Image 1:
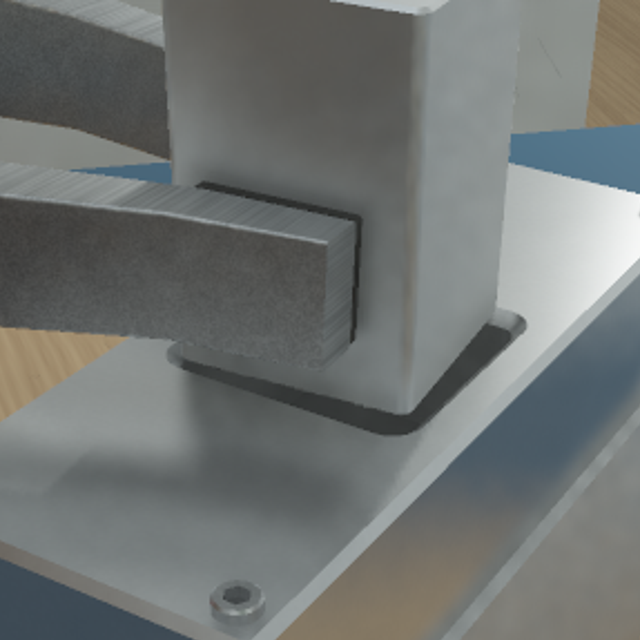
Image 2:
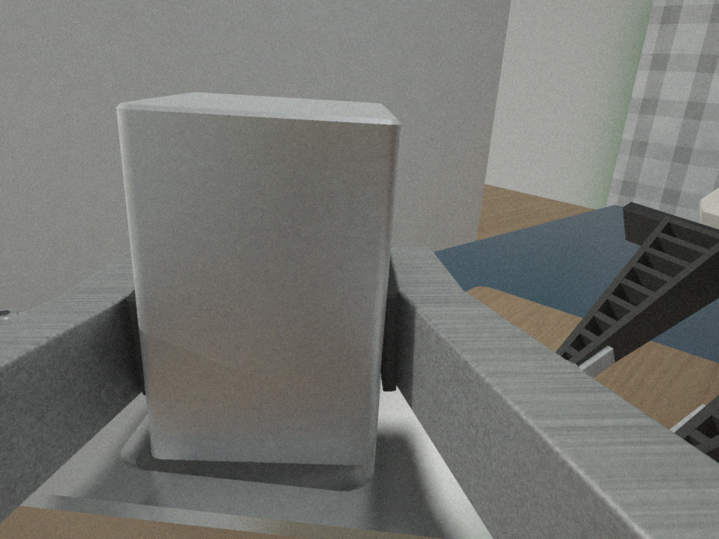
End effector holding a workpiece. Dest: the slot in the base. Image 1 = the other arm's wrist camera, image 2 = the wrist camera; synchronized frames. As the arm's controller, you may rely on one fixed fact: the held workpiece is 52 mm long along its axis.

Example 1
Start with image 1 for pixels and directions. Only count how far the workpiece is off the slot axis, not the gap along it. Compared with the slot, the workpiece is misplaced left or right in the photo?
Left
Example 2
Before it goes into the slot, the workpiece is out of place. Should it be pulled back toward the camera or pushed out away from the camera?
Pushed out
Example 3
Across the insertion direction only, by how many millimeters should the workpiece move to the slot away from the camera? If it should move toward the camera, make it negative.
+1 mm
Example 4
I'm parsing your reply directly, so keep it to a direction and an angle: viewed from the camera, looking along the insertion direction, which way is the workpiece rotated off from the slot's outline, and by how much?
counterclockwise 6°
